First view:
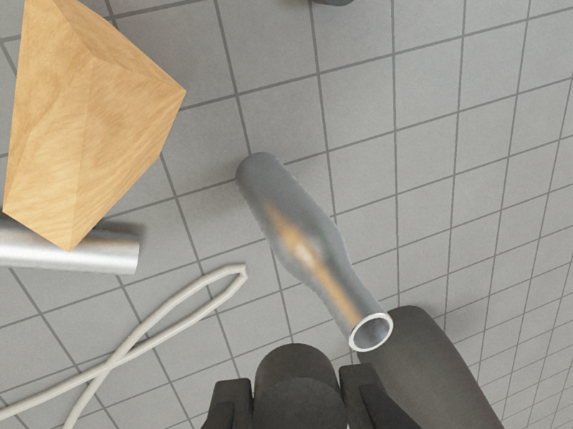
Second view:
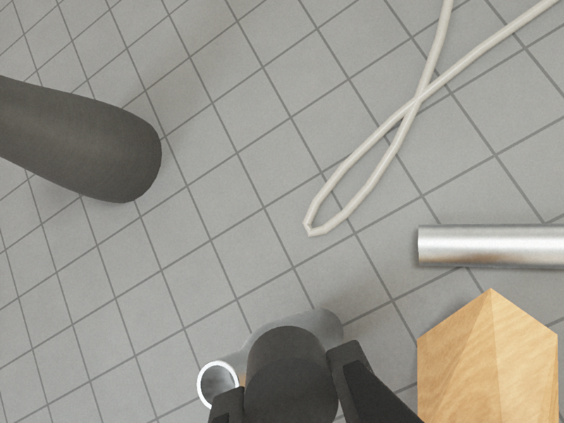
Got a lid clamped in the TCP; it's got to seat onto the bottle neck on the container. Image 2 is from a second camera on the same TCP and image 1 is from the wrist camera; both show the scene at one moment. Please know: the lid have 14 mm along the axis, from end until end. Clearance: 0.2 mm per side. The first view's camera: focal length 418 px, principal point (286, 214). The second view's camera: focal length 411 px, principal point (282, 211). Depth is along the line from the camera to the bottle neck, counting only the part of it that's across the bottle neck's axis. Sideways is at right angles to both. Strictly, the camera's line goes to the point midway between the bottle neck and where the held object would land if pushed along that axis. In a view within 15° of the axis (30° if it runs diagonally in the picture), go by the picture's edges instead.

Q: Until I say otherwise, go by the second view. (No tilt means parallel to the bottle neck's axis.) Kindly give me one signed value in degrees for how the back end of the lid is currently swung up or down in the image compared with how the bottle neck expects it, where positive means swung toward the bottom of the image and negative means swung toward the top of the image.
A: +24.9°

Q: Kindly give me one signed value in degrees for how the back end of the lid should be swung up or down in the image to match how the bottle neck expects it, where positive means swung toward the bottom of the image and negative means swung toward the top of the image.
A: -24.9°

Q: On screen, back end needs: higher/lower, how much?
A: Higher, 24.9°

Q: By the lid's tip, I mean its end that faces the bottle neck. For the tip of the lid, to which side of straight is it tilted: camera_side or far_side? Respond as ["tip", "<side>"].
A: ["tip", "far_side"]

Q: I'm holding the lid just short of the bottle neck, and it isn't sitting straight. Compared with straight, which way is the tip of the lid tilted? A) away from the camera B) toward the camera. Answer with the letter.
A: A

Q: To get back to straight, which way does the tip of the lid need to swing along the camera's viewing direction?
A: Toward the camera

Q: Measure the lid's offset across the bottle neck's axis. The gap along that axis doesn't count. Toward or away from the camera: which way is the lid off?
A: Toward the camera

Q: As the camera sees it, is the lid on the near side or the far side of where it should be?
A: the near side

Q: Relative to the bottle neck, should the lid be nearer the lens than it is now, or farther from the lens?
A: Farther
